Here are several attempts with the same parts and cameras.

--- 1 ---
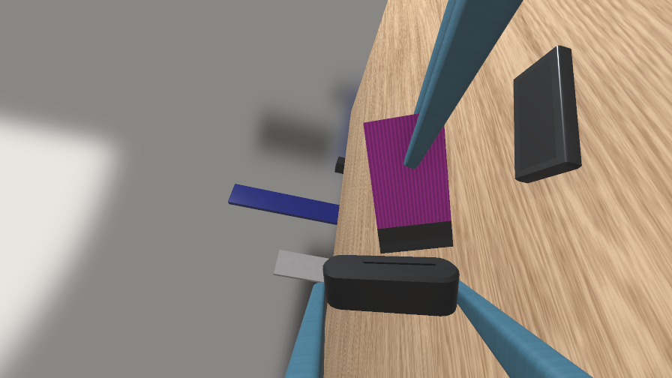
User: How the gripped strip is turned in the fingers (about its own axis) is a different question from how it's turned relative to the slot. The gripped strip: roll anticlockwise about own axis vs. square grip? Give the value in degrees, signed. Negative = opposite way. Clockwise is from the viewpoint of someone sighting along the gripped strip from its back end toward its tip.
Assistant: 0

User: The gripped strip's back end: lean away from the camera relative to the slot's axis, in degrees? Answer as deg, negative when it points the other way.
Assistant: 6

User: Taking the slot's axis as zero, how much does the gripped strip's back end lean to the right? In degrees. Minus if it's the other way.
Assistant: -6

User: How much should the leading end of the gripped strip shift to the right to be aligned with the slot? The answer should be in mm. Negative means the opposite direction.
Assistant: -6

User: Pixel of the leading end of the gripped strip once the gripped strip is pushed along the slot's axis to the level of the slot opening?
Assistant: x=415, y=263

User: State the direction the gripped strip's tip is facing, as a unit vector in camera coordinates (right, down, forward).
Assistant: [0.16, 0.97, 0.19]

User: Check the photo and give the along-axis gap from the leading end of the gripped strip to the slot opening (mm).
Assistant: 6

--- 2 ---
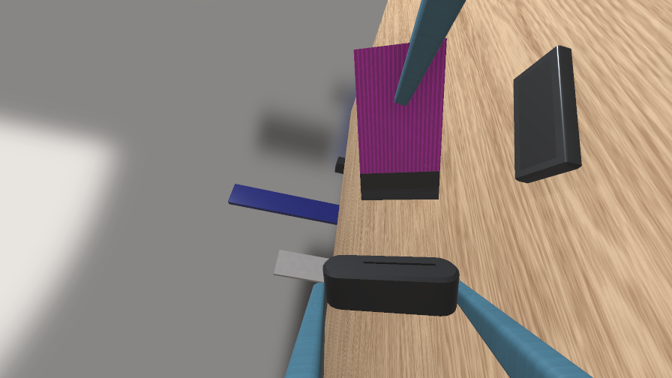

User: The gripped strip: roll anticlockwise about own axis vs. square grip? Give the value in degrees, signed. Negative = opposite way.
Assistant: 0

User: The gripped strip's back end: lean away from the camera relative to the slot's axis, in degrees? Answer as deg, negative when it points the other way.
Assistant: 0

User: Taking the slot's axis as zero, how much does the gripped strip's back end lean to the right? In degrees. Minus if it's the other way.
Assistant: 0

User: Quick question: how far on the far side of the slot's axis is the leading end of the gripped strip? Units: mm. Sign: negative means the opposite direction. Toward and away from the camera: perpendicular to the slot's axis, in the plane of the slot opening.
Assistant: 0

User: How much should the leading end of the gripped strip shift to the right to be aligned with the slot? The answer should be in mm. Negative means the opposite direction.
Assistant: 0

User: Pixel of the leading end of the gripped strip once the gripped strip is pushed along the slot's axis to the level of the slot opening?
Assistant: x=398, y=263

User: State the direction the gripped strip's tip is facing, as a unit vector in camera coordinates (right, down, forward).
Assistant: [0.08, 0.95, 0.32]

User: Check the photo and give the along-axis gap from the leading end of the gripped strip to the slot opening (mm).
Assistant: 27
